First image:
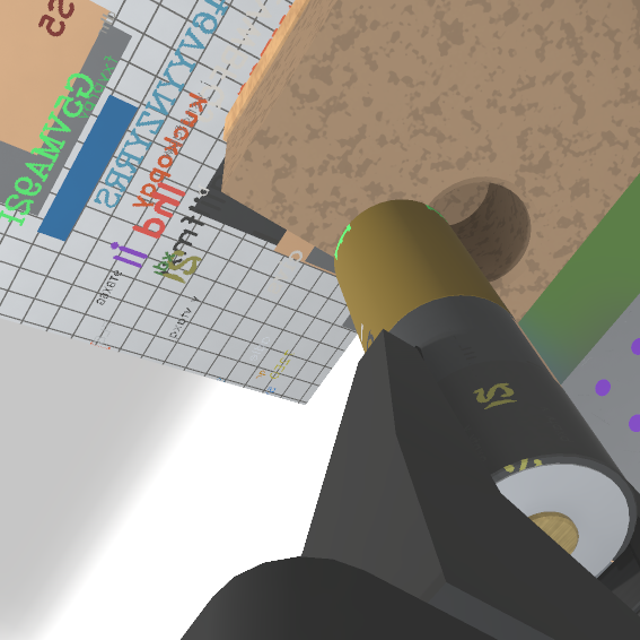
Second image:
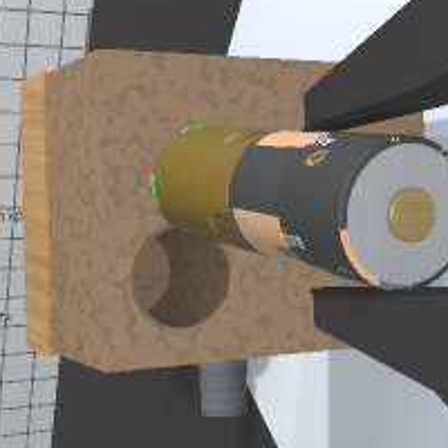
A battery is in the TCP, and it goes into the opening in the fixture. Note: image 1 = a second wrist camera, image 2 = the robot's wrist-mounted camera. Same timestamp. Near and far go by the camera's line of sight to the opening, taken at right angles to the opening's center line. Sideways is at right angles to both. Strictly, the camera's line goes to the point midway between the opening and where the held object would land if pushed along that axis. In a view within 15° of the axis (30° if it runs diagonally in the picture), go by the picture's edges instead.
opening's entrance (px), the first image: (477, 237)
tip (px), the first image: (394, 256)
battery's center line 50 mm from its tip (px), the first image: (483, 426)
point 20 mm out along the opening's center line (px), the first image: (502, 277)
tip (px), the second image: (202, 180)
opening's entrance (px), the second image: (186, 277)
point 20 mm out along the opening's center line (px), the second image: (225, 281)
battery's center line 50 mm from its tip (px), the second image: (333, 202)
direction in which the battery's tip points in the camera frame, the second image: [-0.48, -0.08, 0.87]
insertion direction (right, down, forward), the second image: [-0.49, 0.02, 0.87]
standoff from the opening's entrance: 23 mm
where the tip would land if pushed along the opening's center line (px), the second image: (158, 185)
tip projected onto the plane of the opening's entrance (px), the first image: (378, 212)

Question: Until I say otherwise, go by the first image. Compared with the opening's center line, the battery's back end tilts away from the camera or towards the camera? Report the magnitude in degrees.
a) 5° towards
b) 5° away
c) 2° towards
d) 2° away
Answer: b

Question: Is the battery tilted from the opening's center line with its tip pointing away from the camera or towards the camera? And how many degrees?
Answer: towards, 5°

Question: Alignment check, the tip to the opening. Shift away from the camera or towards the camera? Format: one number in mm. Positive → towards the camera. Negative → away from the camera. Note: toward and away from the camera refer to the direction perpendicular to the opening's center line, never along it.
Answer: -14

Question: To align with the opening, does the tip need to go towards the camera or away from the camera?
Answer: away

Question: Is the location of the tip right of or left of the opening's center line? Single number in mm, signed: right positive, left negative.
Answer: -15

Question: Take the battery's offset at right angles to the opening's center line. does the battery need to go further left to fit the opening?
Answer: no

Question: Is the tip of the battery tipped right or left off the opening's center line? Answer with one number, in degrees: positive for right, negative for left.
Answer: -3

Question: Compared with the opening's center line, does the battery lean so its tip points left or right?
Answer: left

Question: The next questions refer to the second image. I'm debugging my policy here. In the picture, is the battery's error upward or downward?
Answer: Upward

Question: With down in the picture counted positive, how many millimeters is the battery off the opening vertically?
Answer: -20 mm
